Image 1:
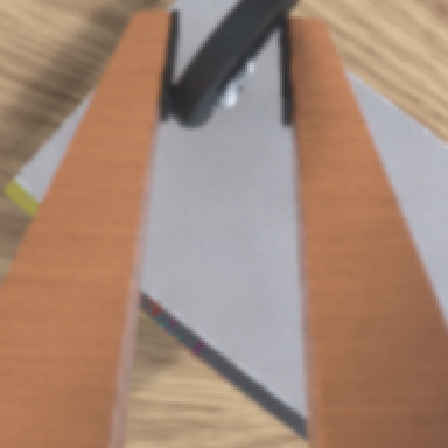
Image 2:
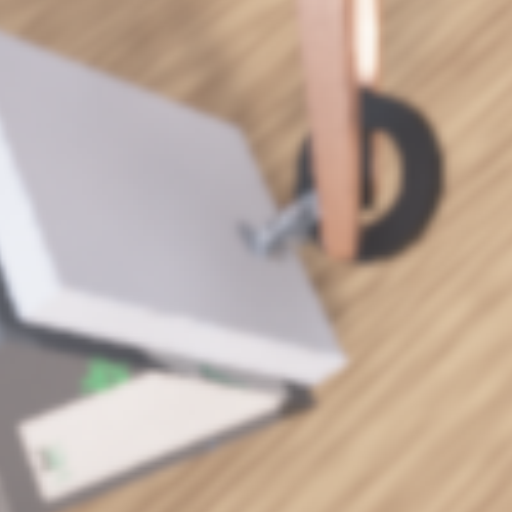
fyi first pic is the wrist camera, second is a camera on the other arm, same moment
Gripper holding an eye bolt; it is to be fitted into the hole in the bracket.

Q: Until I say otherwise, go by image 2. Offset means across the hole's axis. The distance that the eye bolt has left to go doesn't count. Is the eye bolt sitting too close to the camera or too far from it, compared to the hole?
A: Too close
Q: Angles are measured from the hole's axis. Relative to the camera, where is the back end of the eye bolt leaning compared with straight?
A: Toward the camera
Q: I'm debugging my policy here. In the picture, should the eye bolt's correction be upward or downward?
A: Upward
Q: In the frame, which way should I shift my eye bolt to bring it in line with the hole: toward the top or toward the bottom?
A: top
